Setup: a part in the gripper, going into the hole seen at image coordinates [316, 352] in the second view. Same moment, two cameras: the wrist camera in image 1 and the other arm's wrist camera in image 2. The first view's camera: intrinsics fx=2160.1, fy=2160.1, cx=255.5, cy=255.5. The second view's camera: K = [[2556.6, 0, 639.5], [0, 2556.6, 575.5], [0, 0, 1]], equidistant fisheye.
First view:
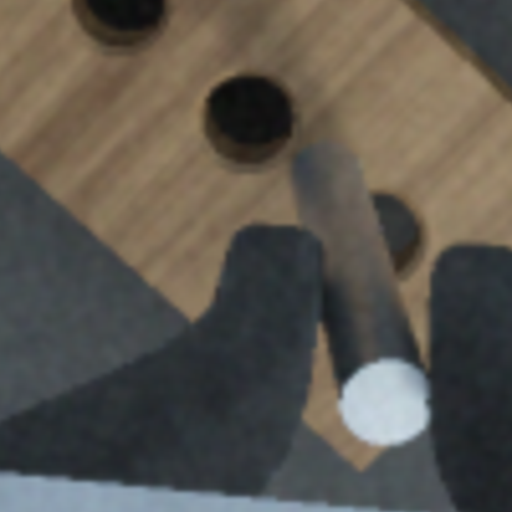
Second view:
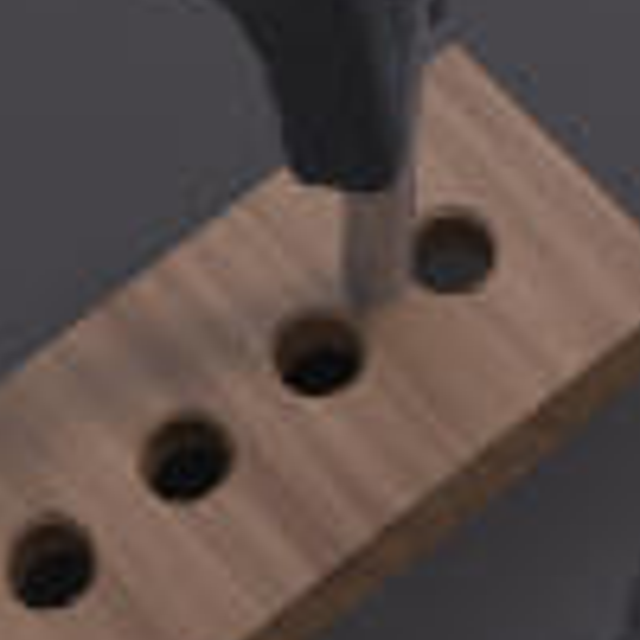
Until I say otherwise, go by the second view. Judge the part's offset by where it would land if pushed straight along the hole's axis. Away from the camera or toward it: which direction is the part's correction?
Toward the camera.
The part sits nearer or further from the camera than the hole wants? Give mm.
Further, 5.0 mm.
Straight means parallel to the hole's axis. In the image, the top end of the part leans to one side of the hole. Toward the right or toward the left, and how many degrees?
Toward the right, 8.1°
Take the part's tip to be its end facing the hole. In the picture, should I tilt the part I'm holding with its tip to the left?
No
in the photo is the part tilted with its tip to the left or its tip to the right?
left
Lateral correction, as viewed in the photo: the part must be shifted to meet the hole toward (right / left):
Left
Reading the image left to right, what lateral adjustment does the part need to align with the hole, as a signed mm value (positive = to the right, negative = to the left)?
-6.5 mm
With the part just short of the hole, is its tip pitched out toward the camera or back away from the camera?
Out toward the camera
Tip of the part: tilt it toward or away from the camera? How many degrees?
Away, 5.8°
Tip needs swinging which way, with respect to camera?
Away from the camera.
